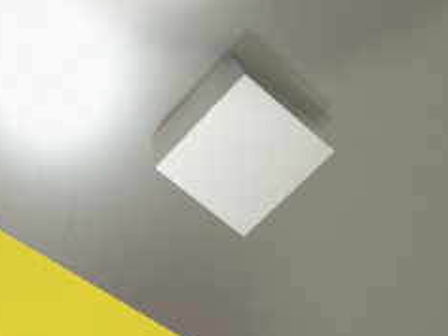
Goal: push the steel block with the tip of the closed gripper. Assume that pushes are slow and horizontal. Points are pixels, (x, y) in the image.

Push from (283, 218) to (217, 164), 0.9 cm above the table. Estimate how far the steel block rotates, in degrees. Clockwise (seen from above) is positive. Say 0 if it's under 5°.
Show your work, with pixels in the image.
In the image, it goes mostly left.
The center of mass is at (238, 144). Projected to the push's height, it's at (235, 139).
The push's line passes below the center of mass.
Pushing left, below the center of mass, turns it clockwise.
Answer: 40
